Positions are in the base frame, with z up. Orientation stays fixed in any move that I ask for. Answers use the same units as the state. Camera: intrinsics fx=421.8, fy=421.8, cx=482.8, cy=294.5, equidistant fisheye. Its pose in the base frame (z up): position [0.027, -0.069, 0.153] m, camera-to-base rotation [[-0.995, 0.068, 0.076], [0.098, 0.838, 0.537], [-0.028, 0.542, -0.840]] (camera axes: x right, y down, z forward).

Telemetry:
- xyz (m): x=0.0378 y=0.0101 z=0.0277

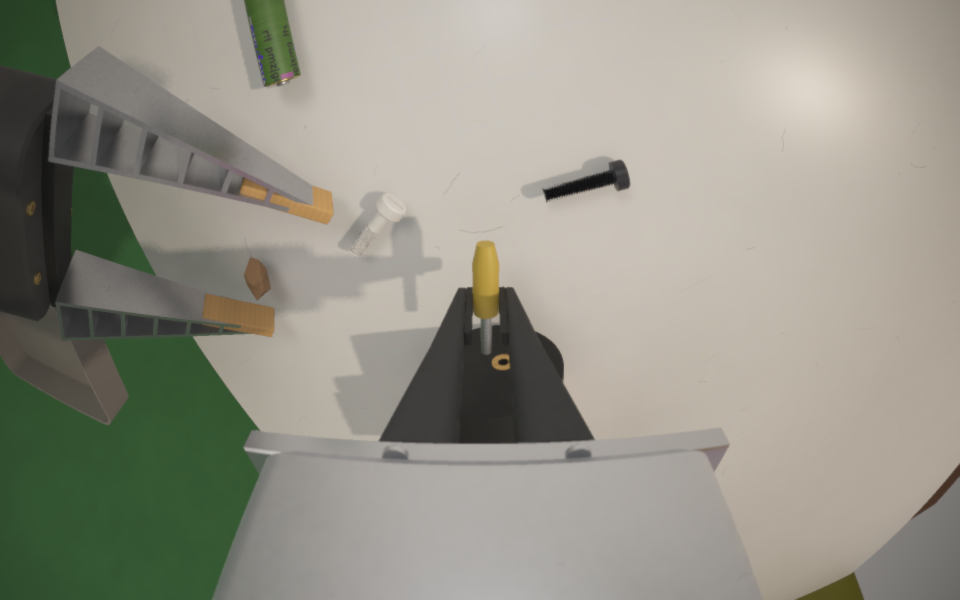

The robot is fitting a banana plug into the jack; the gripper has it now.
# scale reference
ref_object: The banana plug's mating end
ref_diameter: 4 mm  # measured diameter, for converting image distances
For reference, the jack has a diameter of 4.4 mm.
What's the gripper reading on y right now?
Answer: 0.0101
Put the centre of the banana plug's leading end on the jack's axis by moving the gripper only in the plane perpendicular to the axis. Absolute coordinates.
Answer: x=0.0321 y=0.0101 z=0.0216
